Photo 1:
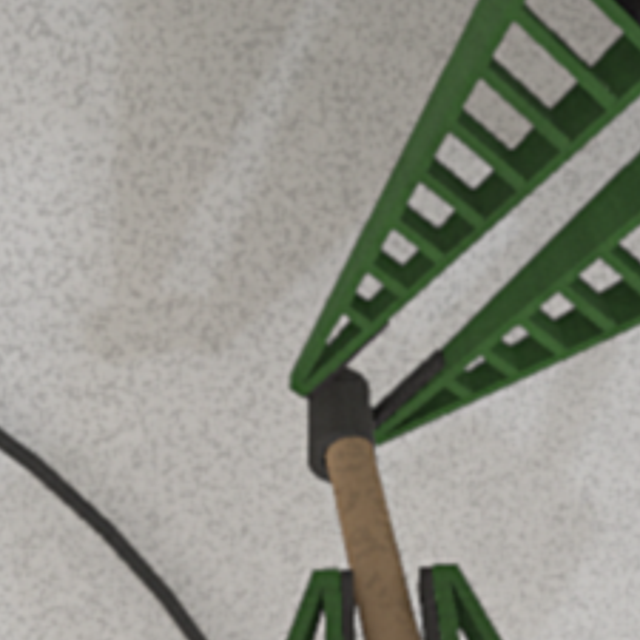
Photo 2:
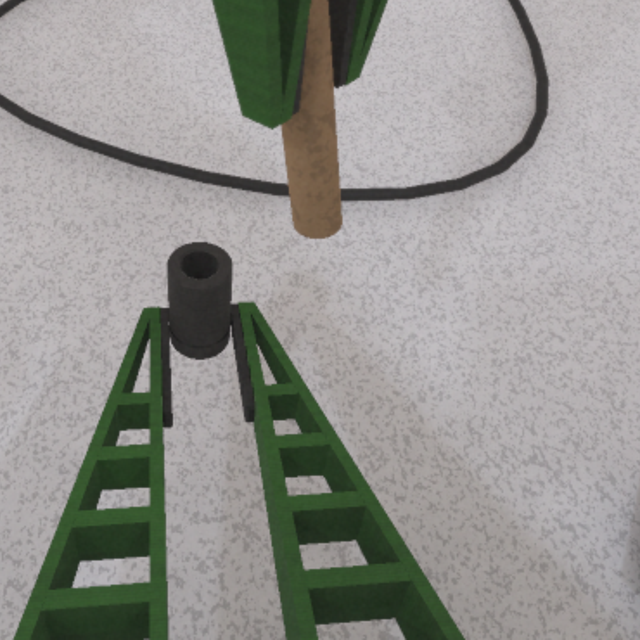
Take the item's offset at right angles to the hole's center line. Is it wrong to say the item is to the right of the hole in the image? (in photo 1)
No
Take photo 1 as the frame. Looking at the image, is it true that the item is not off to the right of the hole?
No
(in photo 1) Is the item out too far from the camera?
No
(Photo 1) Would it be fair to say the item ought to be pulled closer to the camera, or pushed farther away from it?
pushed
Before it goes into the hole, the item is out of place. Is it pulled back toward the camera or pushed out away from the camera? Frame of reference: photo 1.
Pulled back
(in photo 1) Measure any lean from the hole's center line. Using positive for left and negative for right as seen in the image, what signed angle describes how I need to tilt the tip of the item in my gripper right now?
-8°
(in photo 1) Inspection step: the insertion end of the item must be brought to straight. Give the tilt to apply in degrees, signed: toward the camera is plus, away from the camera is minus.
-7°
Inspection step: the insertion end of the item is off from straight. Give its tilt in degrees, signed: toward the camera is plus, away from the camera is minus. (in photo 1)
7°
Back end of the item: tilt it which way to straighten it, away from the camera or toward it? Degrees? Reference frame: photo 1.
Toward the camera, 7°
